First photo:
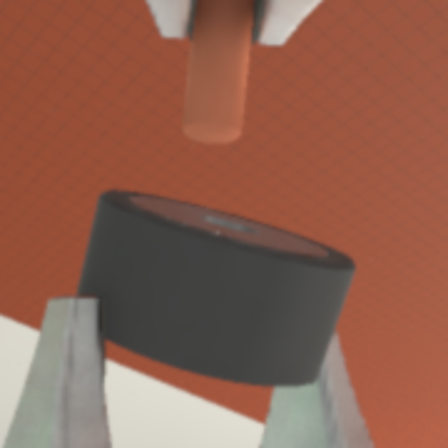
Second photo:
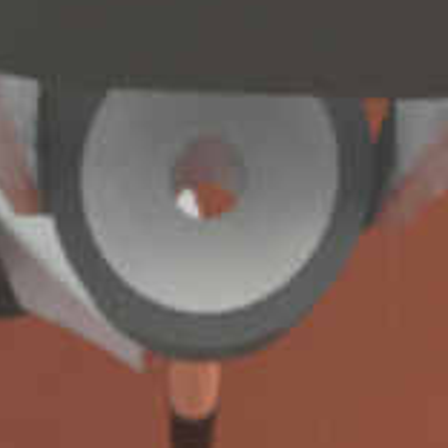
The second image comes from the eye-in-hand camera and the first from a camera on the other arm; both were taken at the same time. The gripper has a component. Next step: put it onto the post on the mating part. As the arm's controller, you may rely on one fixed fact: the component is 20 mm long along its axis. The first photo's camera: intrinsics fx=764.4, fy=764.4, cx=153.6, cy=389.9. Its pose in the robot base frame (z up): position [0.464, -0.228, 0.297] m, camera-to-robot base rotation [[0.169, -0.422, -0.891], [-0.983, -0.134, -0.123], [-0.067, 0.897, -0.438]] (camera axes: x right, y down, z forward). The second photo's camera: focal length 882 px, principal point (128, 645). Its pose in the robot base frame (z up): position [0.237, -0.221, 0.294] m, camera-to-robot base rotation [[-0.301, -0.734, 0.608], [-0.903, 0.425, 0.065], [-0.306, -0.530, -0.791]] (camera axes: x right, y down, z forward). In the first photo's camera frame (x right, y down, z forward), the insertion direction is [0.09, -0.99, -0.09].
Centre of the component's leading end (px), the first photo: (228, 224)
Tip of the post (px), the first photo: (211, 137)
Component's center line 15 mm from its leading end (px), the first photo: (204, 310)
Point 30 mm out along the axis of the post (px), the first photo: (193, 315)
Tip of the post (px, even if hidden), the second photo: (196, 299)
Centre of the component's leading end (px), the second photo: (206, 218)
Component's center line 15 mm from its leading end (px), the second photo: (208, 188)
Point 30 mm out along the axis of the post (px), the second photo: (200, 192)
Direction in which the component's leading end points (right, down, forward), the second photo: [0.07, -0.19, 0.98]
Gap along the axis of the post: 15 mm
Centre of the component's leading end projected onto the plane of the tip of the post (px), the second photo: (204, 267)
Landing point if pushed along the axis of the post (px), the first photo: (237, 134)

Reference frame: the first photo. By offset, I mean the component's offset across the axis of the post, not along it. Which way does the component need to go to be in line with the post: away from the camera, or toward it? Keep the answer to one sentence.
It needs to go away from the camera.

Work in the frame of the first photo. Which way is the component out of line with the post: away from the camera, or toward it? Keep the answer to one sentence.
It is out of line toward the camera.

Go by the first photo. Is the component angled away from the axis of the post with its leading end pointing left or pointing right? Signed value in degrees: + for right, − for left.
10

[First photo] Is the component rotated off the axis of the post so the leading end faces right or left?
Right

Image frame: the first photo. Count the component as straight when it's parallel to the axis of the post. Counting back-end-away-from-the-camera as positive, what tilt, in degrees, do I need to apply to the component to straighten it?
-13 degrees

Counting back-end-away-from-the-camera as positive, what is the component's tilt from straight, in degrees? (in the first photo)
13 degrees

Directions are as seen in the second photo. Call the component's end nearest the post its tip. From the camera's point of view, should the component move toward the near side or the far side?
Toward the near side.

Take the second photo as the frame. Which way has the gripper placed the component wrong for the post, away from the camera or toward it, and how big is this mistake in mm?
Away from the camera, 6 mm.

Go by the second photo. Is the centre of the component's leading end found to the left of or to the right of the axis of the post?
Right

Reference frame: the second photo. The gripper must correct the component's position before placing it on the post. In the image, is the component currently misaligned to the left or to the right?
To the right
